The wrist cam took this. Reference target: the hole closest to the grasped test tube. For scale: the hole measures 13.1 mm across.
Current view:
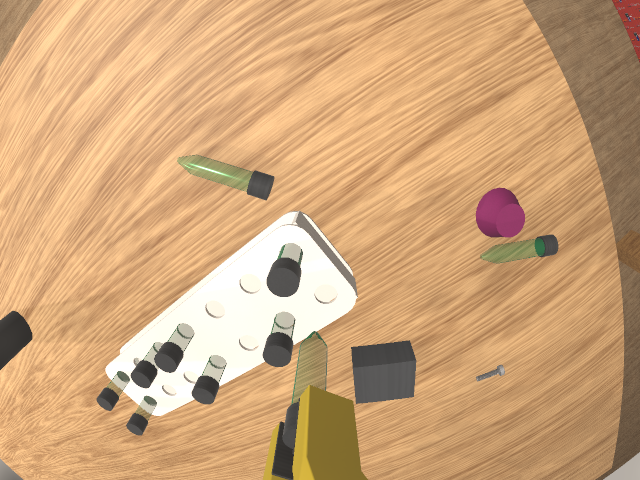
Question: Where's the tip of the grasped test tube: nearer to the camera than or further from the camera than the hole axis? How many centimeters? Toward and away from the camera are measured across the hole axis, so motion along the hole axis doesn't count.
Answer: 0.05 cm further
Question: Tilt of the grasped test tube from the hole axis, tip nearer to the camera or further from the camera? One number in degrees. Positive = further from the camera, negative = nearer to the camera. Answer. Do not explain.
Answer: -1
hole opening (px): [325, 294]
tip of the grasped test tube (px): [315, 333]
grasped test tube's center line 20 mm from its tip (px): [312, 361]
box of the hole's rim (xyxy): [314, 284, 337, 304]
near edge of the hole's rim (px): [326, 284]
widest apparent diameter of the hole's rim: 23 px
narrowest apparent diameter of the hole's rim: 20 px
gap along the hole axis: 3.76 cm
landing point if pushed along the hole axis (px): [318, 294]
